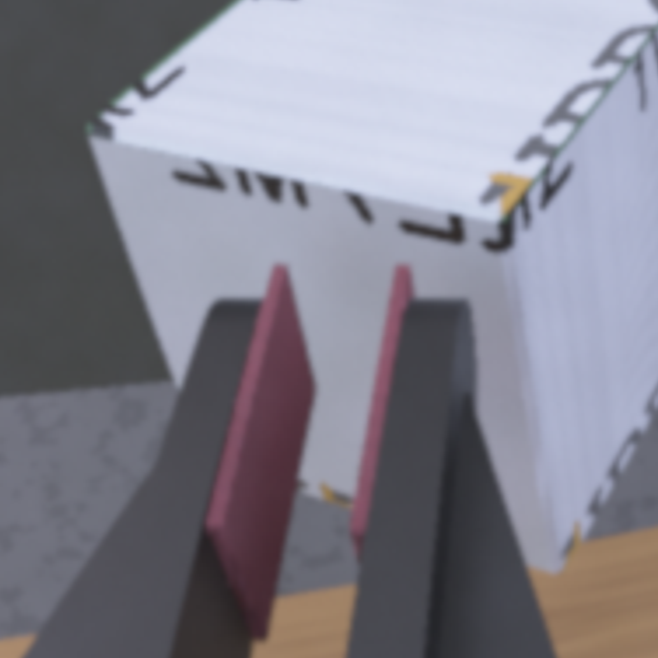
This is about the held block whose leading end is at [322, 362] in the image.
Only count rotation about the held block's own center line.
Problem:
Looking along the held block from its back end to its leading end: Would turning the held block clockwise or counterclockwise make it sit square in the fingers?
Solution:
Counterclockwise
